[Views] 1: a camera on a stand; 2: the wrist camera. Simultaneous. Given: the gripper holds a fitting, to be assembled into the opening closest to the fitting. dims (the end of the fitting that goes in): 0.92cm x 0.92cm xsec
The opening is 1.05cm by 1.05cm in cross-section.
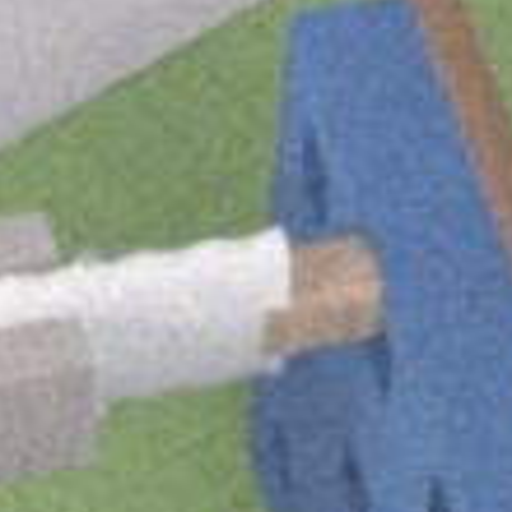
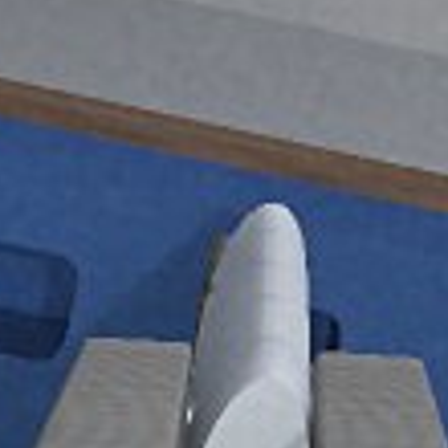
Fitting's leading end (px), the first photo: (368, 285)
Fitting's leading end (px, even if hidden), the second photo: (252, 286)
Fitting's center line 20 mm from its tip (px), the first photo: (193, 317)
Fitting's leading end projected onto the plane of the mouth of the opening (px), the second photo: (252, 285)
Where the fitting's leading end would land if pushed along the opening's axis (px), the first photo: (370, 285)
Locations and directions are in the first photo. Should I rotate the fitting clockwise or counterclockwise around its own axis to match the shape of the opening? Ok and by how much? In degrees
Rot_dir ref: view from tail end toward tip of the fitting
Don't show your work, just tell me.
2 degrees clockwise
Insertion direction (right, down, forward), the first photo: [0.98, -0.17, 0.11]
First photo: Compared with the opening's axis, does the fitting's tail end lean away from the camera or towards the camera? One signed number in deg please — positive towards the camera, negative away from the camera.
0
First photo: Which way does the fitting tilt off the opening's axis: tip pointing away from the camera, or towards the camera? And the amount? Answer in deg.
0 degrees
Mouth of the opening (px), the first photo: (376, 348)
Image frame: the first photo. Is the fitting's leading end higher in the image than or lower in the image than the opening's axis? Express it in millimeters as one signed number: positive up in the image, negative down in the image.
+7.1
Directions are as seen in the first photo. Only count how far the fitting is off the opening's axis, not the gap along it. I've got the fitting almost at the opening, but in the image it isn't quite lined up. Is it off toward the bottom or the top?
top
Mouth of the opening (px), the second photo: (280, 358)
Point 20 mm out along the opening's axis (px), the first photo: (201, 379)
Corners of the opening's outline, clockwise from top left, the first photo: (367, 283), (393, 356), (385, 413), (359, 341)
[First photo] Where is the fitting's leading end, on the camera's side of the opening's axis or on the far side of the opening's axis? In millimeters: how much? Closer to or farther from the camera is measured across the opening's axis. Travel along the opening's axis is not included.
2.7 mm to the camera's side
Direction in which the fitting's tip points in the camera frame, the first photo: [0.98, -0.18, 0.11]
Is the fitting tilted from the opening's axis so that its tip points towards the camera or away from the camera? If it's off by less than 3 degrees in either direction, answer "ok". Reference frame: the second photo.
ok
